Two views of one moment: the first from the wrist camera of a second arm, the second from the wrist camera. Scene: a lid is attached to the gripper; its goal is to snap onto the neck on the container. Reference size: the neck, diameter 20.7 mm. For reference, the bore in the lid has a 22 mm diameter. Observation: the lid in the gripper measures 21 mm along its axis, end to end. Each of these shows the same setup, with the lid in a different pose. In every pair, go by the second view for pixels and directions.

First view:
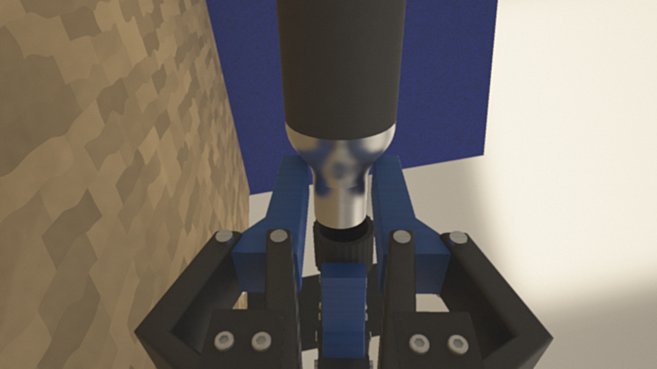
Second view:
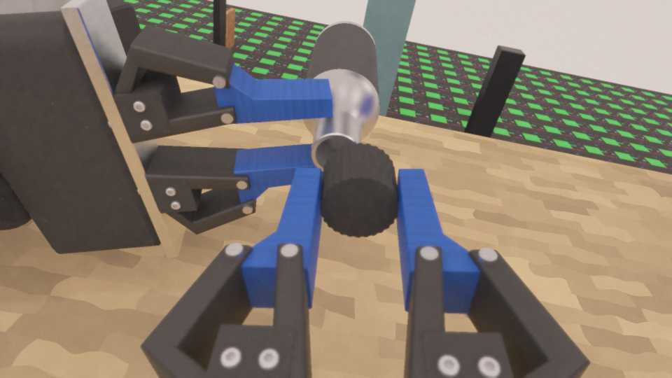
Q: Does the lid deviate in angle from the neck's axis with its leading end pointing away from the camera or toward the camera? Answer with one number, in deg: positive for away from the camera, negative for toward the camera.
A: 1
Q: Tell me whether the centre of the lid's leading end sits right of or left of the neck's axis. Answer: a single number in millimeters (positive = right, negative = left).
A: 9.3
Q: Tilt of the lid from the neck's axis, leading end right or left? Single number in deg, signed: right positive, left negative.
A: -1
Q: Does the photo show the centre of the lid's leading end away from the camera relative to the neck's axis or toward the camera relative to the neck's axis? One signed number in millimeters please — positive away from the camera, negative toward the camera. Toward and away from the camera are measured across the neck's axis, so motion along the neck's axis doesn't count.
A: -2.0
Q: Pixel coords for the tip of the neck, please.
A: [335, 155]
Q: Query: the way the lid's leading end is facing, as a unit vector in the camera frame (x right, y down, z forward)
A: [0.04, -0.62, 0.78]

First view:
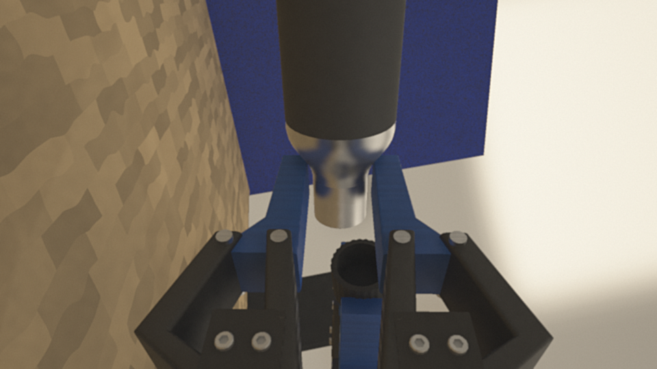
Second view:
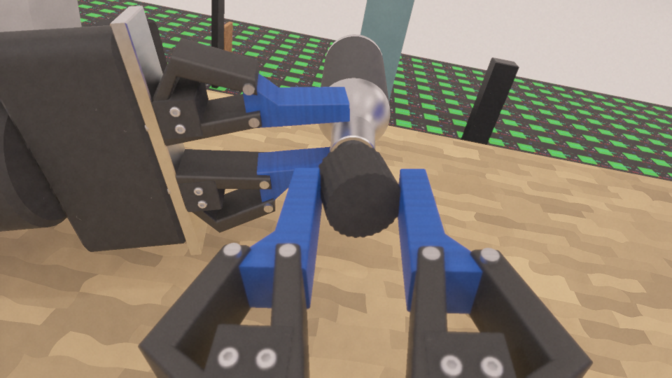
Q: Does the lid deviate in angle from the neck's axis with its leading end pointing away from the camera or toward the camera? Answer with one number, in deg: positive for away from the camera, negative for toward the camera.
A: 4
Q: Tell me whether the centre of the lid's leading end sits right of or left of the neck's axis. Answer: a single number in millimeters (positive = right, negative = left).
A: -0.6
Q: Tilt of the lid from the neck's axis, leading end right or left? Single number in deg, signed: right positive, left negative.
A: -14
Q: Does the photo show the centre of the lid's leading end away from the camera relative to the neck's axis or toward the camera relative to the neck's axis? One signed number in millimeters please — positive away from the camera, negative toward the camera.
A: -9.3
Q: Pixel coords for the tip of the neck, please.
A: [352, 156]
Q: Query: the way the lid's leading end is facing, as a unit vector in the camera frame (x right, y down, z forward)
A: [-0.19, -0.55, 0.81]

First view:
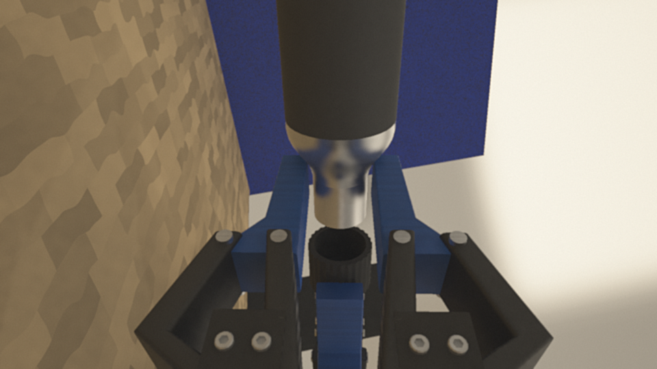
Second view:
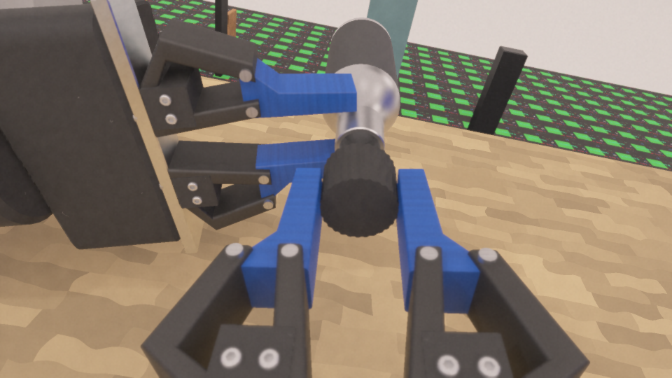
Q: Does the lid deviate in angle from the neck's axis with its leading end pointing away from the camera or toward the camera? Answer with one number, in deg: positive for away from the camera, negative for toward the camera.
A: 0
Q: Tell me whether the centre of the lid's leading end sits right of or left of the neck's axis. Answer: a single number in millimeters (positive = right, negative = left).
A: 0.0
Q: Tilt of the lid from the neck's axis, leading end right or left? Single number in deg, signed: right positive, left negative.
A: 0
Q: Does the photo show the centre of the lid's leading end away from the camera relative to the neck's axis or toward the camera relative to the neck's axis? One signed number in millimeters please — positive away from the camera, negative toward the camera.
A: 0.0
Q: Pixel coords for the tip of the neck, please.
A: [359, 149]
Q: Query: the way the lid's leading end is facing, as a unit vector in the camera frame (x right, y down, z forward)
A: [0.06, -0.63, 0.77]
